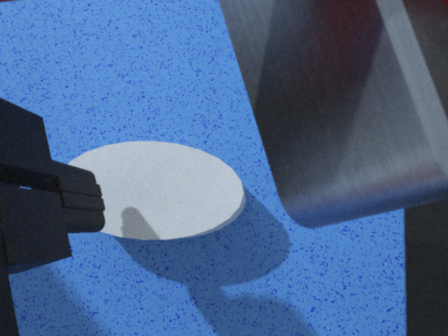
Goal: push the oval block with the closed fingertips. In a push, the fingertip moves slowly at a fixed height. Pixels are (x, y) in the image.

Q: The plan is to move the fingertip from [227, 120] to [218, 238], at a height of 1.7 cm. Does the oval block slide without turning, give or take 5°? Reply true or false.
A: false

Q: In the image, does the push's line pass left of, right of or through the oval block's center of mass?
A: Right of it

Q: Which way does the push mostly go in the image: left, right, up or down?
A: down
